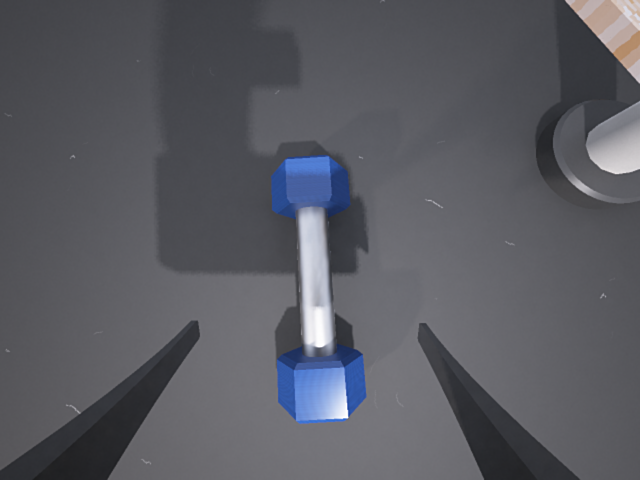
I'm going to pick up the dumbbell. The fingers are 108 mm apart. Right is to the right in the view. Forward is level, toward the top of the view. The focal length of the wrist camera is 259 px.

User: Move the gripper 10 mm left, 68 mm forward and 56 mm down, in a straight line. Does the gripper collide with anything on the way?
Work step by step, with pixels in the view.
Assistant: Path of the gripper's tip: (307, 329) to (300, 221)
Height above the table: 80 mm to 25 mm
Nothing is in the way.
Answer: No.

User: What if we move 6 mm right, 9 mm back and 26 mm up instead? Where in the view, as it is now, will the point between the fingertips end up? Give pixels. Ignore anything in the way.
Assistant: (319, 364)

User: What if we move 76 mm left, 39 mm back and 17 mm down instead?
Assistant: (167, 398)

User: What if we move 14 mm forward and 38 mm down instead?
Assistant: (311, 296)

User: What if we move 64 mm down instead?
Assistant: (313, 314)

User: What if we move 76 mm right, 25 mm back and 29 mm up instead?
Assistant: (515, 417)

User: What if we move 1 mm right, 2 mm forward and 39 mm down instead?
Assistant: (314, 316)

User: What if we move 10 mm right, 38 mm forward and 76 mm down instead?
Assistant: (326, 264)

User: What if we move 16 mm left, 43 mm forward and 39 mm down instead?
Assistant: (287, 252)
